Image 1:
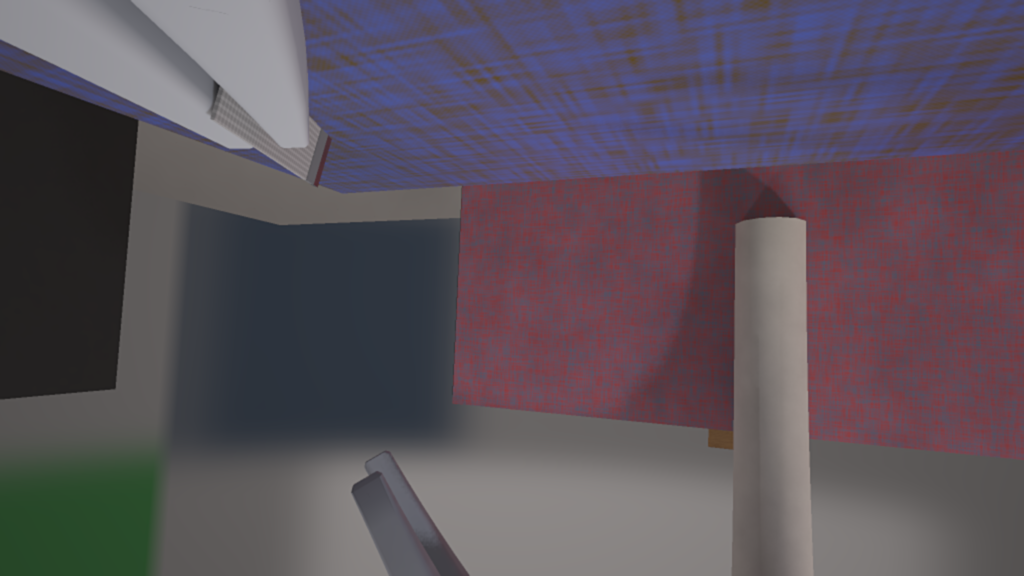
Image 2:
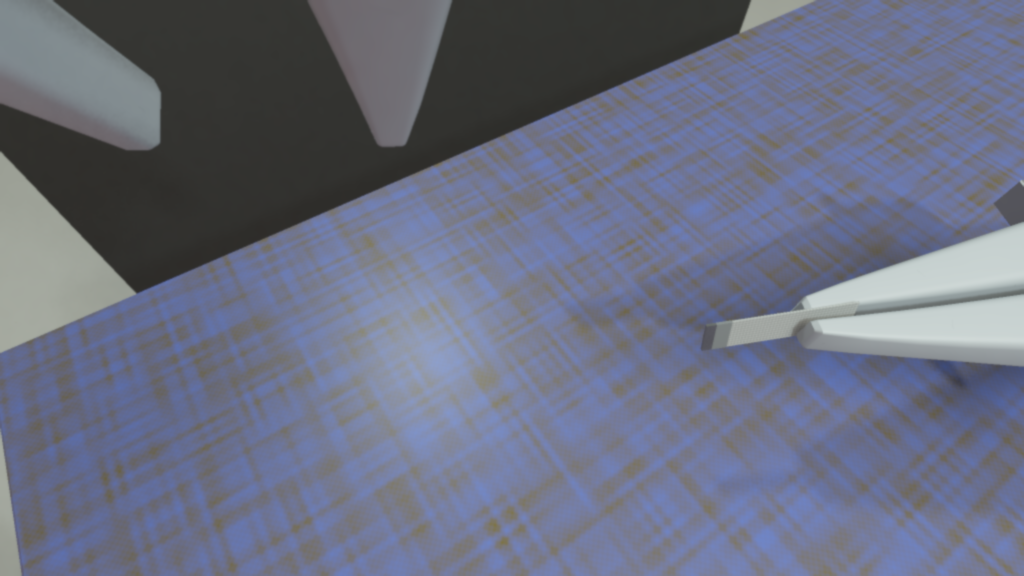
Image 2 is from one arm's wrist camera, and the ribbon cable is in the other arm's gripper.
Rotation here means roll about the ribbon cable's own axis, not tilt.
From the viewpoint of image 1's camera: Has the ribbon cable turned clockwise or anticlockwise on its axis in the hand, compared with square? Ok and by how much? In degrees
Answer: clockwise, 18°
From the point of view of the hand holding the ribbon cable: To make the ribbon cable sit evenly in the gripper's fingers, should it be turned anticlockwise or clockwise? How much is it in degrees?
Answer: anticlockwise, 18°
